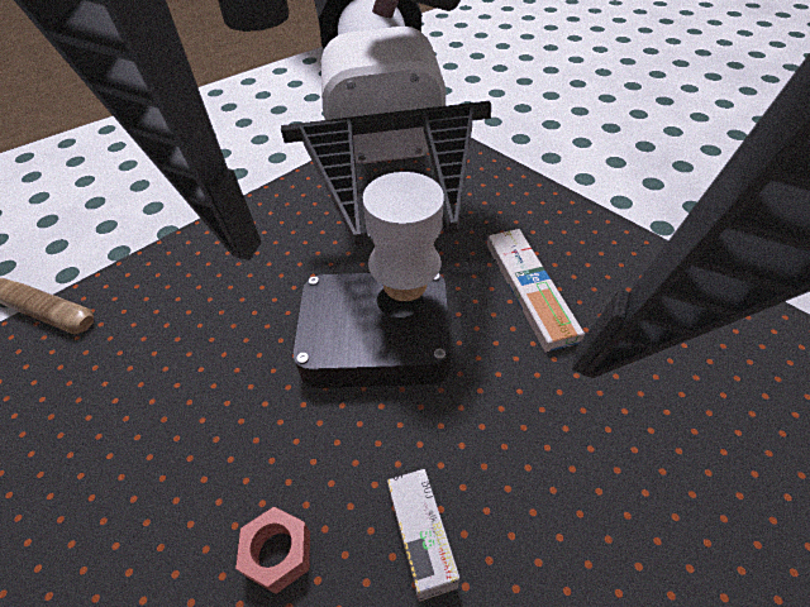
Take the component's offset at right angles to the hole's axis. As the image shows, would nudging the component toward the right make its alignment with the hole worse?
Yes
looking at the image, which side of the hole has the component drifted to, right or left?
right
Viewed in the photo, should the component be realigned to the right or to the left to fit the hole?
Left
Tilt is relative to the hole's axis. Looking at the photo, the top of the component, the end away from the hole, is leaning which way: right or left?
right
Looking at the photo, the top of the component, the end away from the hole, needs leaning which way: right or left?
left
